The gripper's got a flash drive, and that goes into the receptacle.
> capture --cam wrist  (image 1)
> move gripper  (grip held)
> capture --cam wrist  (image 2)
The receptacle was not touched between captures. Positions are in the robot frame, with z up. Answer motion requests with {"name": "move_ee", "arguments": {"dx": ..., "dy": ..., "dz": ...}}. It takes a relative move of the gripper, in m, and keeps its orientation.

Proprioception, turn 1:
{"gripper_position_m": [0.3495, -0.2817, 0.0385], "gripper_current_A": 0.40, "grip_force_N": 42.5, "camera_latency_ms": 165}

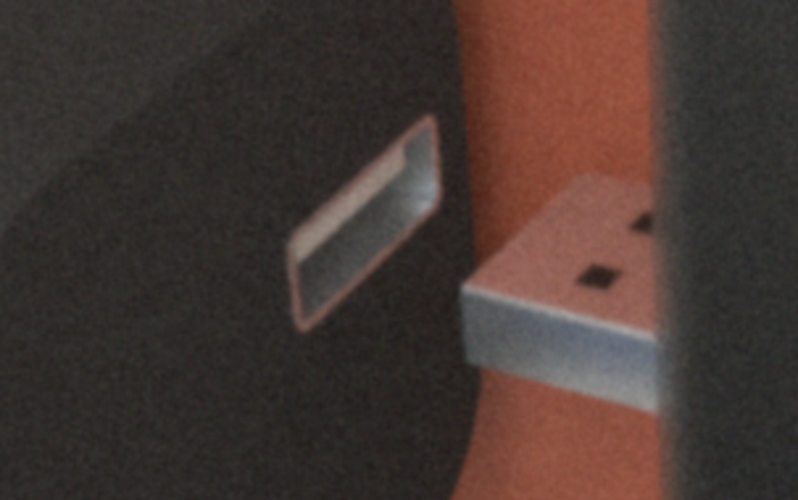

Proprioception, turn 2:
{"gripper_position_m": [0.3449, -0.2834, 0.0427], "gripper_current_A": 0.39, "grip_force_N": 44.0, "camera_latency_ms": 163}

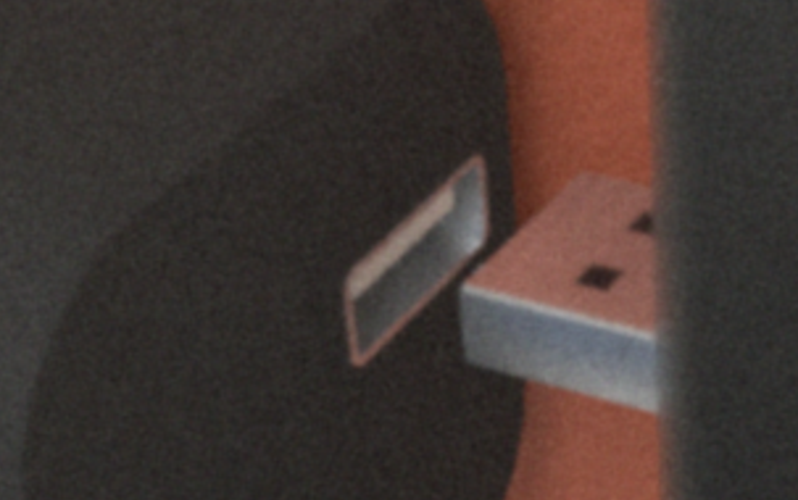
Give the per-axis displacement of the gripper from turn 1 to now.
[-0.0046, -0.0017, 0.0042]

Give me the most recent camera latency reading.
163 ms

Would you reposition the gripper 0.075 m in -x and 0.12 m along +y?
{"name": "move_ee", "arguments": {"dx": -0.0750, "dy": 0.1200, "dz": 0.0000}}
